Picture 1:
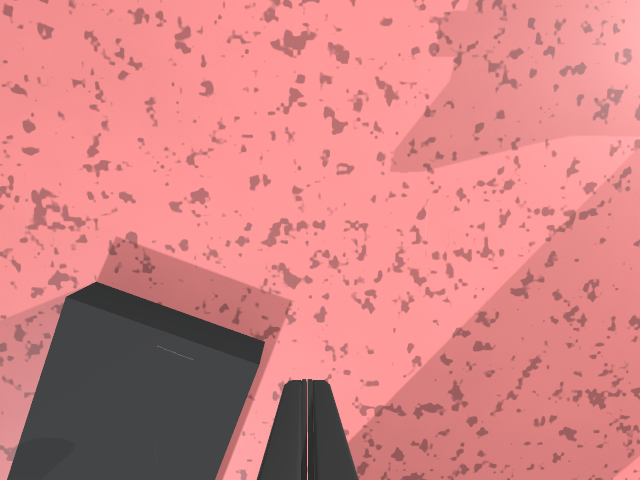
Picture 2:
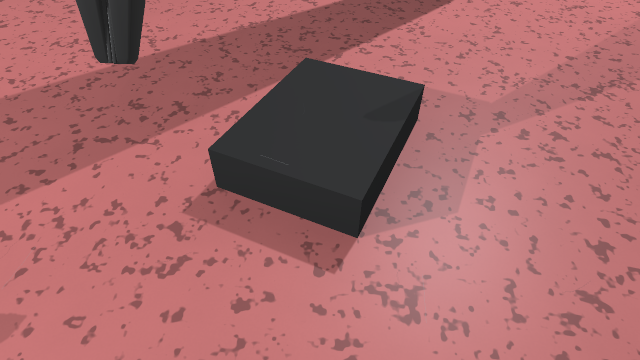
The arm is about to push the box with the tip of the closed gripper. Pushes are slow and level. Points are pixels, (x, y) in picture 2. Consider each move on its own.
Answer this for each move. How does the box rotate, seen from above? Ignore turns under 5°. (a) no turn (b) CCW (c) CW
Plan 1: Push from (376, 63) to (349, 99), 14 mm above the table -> a
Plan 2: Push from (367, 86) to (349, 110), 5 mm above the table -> a
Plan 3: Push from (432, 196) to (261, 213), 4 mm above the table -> c
